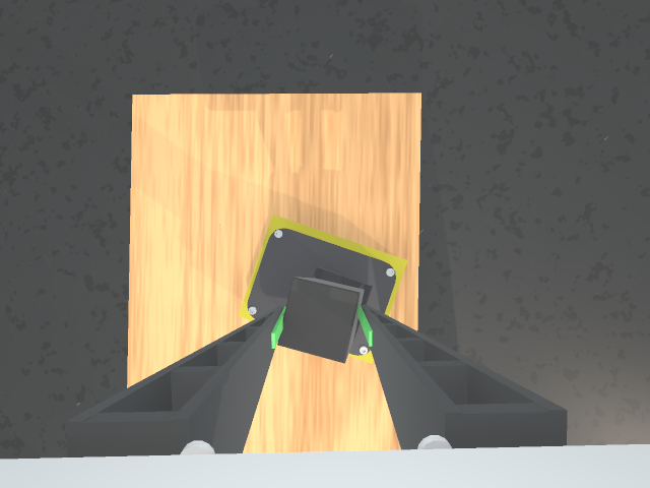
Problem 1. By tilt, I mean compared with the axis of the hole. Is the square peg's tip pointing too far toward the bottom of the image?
Yes
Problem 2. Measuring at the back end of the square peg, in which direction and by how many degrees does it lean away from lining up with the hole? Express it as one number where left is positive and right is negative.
+6°
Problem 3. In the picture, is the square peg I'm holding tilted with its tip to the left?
No
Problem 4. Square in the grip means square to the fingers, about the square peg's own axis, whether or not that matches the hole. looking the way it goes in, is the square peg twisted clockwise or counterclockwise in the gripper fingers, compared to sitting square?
clockwise
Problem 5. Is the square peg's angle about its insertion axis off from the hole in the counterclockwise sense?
Yes.
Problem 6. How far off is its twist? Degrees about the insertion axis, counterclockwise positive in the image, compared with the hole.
+7
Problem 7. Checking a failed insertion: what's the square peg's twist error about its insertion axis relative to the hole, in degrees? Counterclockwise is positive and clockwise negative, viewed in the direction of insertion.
7°
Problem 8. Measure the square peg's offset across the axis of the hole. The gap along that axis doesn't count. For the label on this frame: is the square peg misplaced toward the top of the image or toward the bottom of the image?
Bottom
